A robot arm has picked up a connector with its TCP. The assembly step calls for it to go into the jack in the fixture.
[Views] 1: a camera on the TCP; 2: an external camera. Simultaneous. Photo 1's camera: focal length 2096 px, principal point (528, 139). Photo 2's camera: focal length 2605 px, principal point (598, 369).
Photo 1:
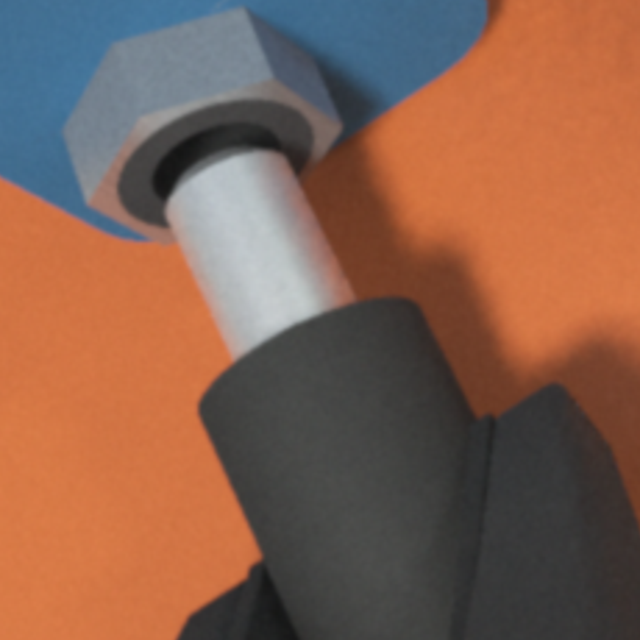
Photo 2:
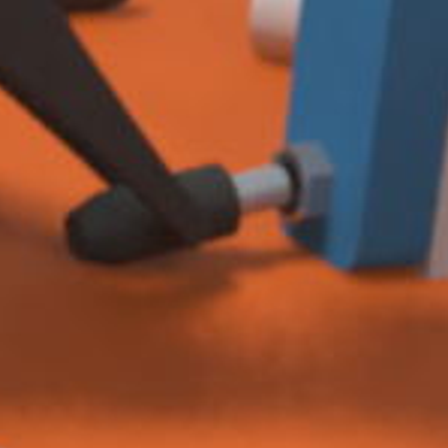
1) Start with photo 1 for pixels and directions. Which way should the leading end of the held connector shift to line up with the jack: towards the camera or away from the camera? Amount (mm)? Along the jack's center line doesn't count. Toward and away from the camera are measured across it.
away, 0.1 mm
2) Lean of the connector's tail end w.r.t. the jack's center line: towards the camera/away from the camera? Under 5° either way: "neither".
away
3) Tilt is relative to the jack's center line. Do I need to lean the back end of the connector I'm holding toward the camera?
Yes.
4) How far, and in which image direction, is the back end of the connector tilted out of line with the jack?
4° to the right
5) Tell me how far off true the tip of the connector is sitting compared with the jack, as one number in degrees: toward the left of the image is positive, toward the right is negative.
4°
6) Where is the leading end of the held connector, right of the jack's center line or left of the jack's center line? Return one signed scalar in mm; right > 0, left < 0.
0.0
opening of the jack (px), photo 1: (216, 165)
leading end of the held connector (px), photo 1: (219, 173)
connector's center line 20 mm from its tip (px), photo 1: (352, 449)
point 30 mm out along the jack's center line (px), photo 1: (378, 582)
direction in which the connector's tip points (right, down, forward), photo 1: [-0.45, -0.81, 0.37]
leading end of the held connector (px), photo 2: (284, 183)
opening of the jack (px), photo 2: (287, 184)
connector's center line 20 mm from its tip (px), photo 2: (195, 206)
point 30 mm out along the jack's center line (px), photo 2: (152, 192)
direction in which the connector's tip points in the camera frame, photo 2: [0.80, -0.26, 0.54]
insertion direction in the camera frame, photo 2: [0.79, -0.09, 0.61]
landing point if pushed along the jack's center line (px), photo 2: (287, 183)
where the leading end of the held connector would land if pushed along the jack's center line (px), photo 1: (216, 165)
